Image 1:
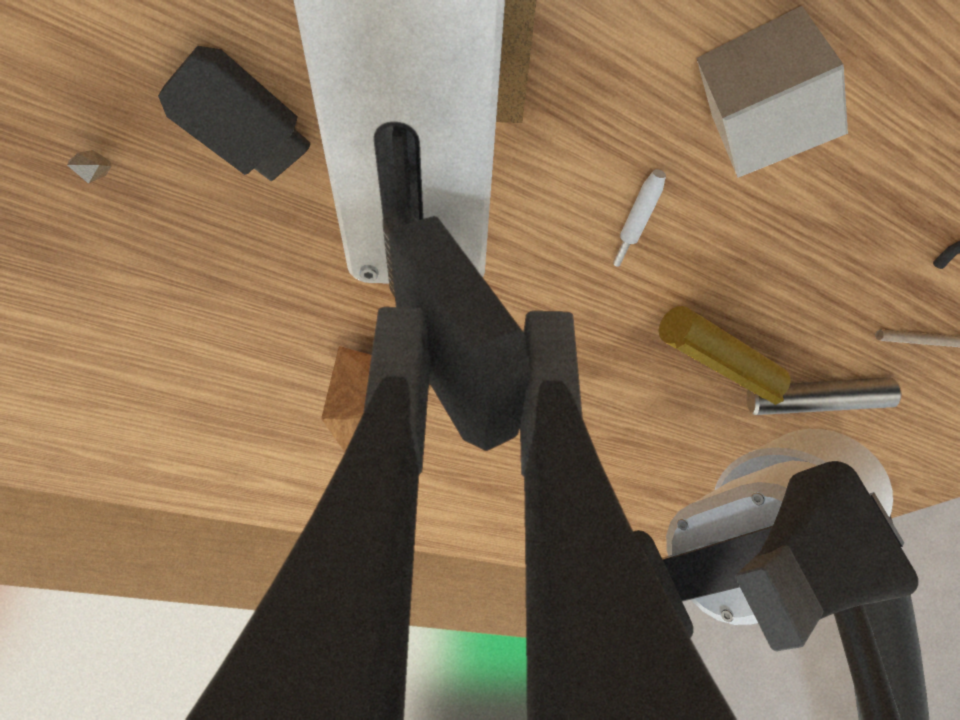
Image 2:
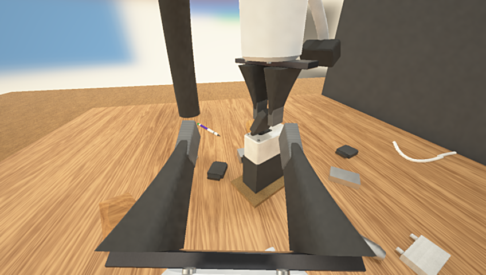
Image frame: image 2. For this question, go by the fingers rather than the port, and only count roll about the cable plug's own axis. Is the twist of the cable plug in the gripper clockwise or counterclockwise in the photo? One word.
clockwise

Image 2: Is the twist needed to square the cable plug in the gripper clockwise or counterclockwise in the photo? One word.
counterclockwise

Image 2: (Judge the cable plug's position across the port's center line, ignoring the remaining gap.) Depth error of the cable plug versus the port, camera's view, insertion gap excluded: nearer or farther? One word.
nearer

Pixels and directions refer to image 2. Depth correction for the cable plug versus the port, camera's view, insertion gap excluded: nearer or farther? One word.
farther

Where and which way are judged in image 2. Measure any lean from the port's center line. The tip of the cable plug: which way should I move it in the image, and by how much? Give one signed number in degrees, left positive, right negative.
-20°

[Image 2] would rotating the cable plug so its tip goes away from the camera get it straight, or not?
no

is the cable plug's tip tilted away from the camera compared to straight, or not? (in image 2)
yes

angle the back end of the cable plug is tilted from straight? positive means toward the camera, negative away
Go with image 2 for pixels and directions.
+21°

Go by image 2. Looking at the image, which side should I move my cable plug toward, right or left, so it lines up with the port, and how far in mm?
Right, 11.9 mm
